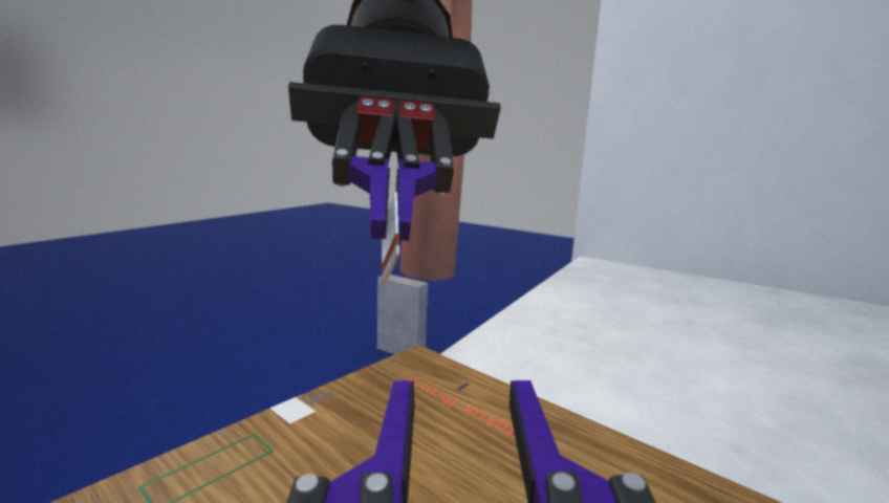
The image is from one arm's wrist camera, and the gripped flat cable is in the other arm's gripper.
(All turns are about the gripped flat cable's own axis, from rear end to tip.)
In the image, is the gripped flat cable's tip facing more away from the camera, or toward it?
toward
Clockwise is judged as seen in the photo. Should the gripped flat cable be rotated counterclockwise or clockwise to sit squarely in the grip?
counterclockwise
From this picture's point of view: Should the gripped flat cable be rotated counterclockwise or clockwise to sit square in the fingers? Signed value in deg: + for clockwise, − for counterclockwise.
-13
